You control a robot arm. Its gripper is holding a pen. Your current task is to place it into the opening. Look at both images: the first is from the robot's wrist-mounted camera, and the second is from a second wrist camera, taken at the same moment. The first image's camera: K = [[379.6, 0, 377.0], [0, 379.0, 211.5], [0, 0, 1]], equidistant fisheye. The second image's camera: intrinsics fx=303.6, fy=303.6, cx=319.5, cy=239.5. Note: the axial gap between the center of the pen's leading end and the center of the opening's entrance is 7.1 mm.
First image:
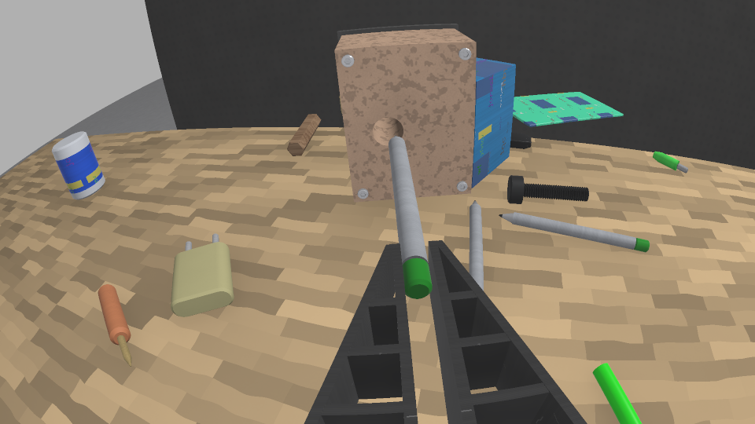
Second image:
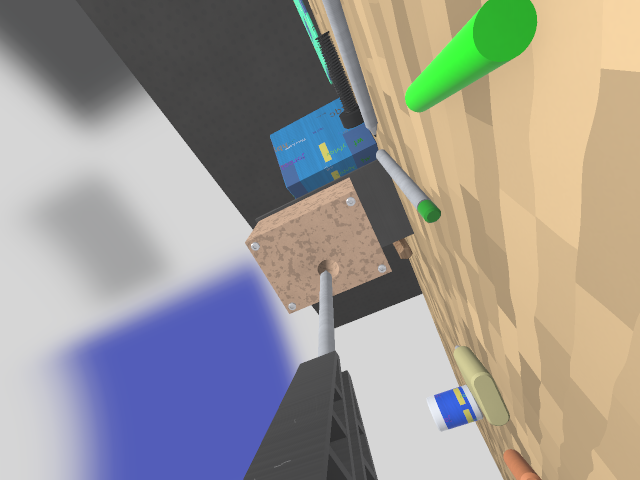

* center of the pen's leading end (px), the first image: (395, 136)
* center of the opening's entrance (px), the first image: (388, 131)
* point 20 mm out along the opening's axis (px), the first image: (390, 148)
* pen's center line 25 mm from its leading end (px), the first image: (399, 159)
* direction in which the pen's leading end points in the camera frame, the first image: [-0.02, -0.57, 0.82]
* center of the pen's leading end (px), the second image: (325, 270)
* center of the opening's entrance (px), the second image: (328, 269)
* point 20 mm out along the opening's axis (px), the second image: (328, 283)
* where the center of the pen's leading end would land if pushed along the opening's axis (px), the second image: (325, 265)
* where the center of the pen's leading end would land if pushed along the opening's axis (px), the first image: (394, 130)
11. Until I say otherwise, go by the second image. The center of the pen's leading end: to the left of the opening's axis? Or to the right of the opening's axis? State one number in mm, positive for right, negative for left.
-2
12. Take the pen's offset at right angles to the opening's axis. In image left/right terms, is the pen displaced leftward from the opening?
Yes
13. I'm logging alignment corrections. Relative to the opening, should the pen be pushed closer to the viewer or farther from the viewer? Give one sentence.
It should be pushed farther from the viewer.
